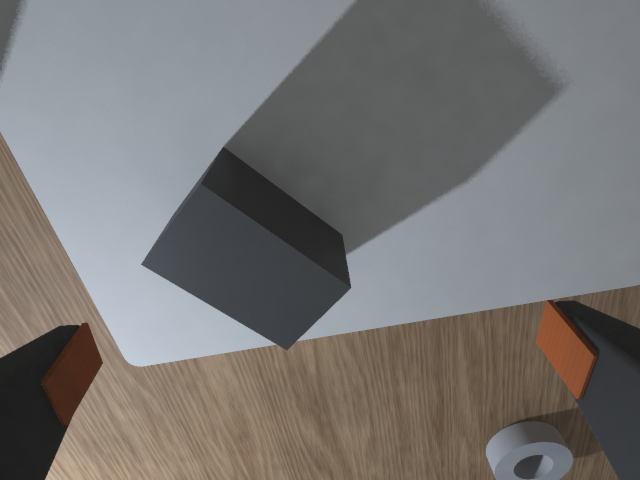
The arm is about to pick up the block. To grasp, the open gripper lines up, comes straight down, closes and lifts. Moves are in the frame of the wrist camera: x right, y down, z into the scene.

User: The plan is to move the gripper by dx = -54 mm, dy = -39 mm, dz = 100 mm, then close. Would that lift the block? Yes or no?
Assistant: No

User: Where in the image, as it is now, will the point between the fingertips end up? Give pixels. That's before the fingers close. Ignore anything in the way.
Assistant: [202, 200]

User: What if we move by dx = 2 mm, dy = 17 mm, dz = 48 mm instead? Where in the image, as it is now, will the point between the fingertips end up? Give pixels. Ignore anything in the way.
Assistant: [325, 350]

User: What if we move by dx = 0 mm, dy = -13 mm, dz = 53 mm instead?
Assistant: [319, 262]

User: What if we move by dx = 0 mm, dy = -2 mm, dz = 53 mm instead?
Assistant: [319, 293]

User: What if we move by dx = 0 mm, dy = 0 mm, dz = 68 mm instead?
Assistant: [319, 293]

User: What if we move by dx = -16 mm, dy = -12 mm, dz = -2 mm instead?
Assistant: [247, 277]

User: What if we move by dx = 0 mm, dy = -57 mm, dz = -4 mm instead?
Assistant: [319, 76]

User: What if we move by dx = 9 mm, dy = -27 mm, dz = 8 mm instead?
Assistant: [354, 216]
